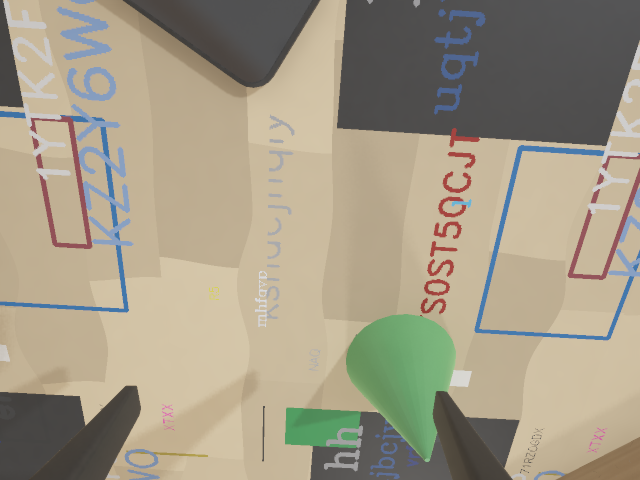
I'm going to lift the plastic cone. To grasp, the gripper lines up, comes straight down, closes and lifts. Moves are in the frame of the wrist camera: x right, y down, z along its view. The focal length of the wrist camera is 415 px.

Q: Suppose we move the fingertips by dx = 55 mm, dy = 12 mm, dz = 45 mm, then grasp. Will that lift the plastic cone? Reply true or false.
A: false

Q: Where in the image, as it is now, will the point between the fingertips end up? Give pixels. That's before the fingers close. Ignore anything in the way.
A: (421, 388)

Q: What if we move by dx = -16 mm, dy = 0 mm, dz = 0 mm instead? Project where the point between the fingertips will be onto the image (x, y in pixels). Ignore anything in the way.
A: (236, 400)

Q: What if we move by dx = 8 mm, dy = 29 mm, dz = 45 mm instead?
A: (312, 428)

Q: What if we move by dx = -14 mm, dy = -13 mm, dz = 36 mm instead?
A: (260, 335)

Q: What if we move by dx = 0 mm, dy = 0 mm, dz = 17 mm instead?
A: (290, 382)

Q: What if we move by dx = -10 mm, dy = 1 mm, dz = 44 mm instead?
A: (272, 363)
